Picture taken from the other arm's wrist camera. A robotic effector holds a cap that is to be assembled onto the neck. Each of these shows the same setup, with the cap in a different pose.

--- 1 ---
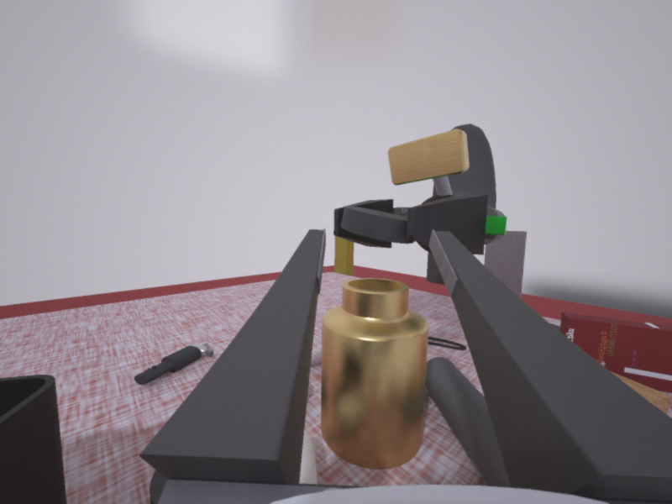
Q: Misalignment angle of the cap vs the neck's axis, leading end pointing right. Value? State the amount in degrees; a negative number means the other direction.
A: -11
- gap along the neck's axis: 34.2 mm

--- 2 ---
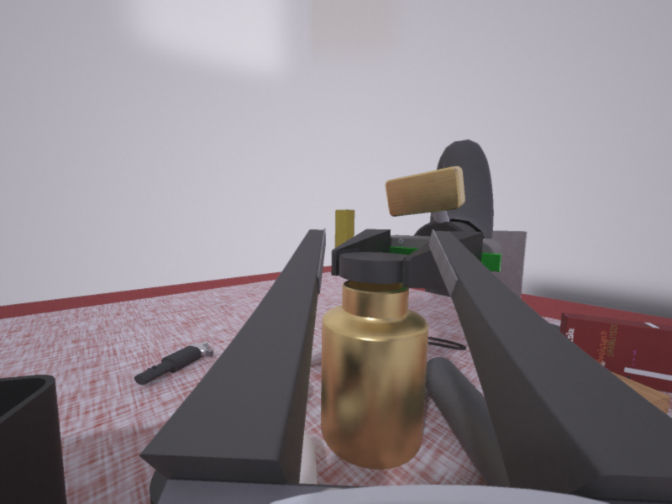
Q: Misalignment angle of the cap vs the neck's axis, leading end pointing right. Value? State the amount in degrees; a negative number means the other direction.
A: 0
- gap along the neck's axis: 5.8 mm

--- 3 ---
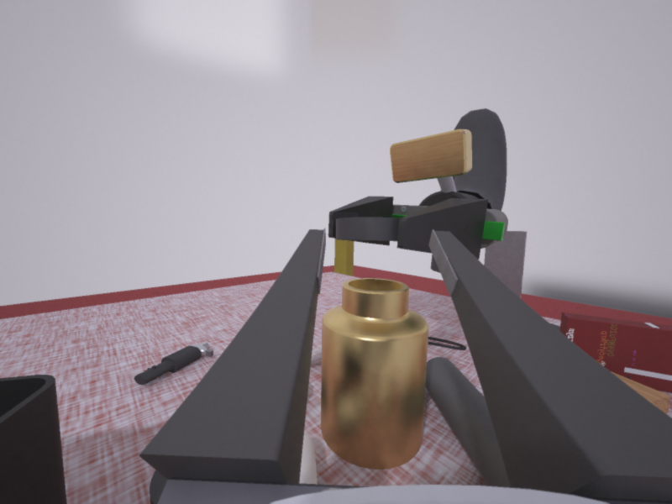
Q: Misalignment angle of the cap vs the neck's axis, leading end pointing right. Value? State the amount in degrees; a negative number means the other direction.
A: 0
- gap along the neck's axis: 29.6 mm

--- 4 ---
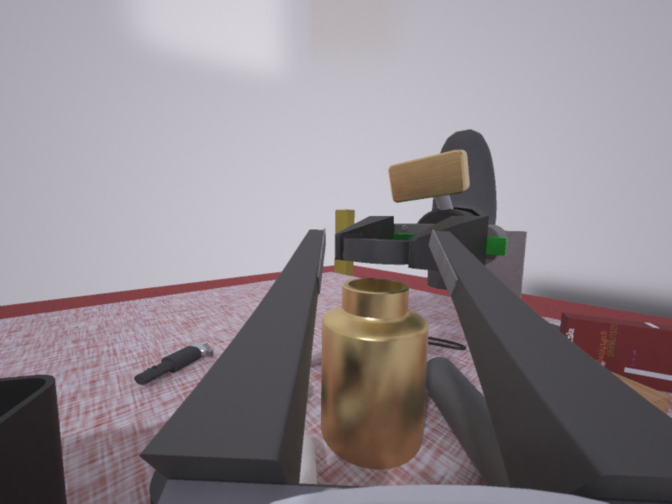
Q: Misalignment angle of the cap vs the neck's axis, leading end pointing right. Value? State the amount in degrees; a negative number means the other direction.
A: -1
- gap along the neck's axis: 16.7 mm

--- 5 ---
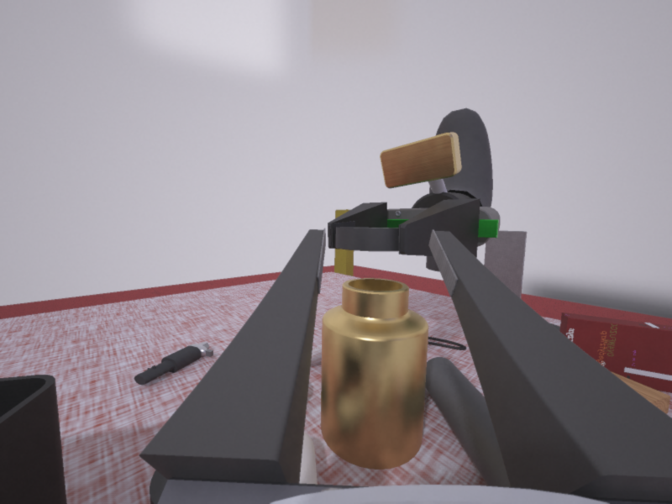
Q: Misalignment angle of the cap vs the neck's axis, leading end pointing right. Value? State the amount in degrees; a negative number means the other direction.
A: 0
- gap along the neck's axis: 24.5 mm

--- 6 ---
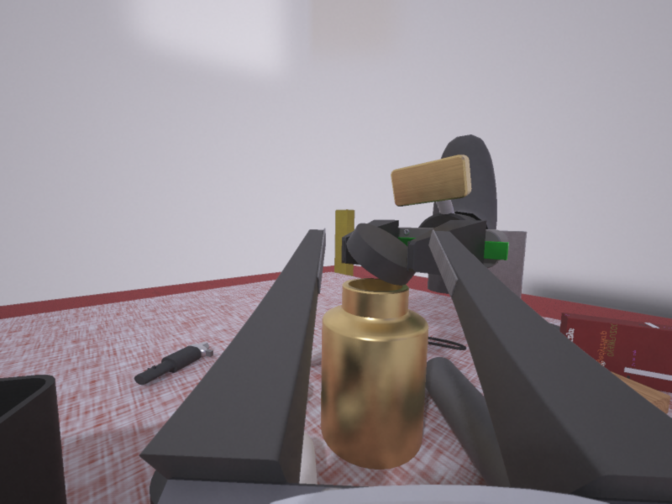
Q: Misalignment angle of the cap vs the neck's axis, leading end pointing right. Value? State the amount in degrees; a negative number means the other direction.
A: -31
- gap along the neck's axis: 16.1 mm

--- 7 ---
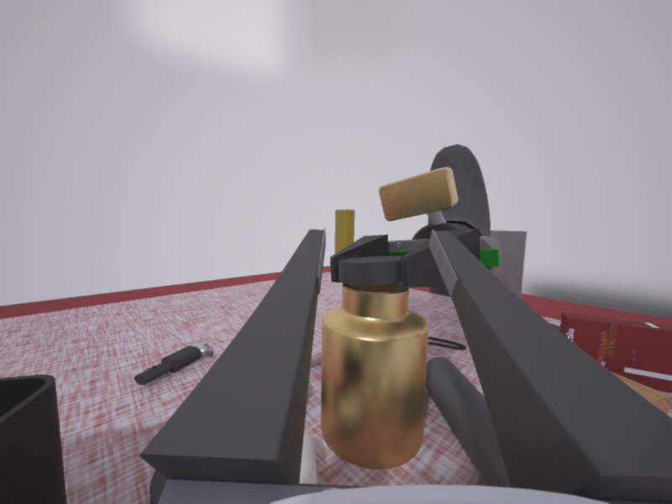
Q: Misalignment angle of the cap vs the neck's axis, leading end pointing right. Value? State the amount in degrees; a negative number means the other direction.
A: 5
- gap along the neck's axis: 3.7 mm

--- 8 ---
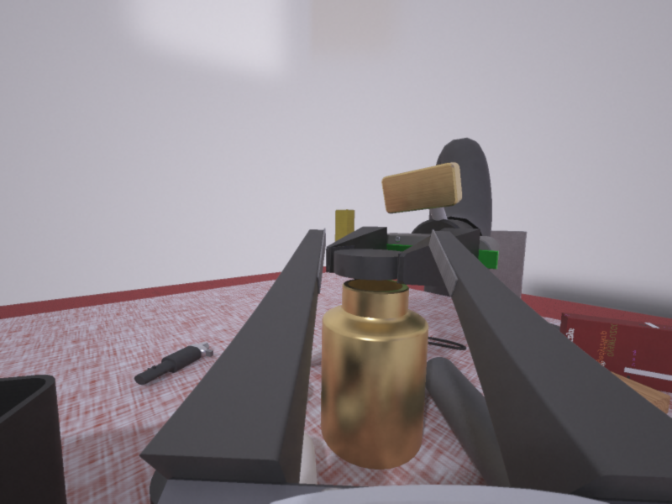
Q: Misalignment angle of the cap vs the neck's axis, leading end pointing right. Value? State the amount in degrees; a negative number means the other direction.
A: 0
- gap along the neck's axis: 8.3 mm
